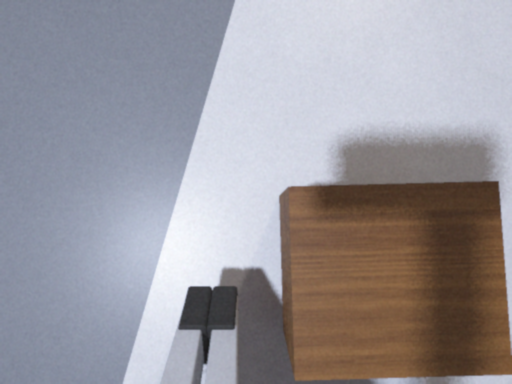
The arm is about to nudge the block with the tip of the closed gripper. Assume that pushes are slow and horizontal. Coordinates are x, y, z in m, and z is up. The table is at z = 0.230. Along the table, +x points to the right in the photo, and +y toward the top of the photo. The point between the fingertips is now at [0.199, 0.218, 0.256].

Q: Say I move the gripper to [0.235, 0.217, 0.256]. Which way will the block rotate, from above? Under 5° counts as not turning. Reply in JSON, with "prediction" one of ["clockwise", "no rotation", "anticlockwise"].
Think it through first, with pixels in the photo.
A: The push goes from [213, 304] to [314, 308].
In the photo, it goes mostly right.
The center of mass is at [373, 268].
The push's line passes below the center of mass.
Pushing right, below the center of mass, turns it counterclockwise.
Answer: {"prediction": "anticlockwise"}

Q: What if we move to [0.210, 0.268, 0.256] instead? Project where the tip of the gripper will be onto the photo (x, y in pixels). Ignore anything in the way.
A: [243, 167]

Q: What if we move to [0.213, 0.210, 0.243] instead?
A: [251, 318]

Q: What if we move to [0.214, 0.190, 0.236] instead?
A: [255, 364]

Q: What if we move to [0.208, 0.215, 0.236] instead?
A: [241, 301]
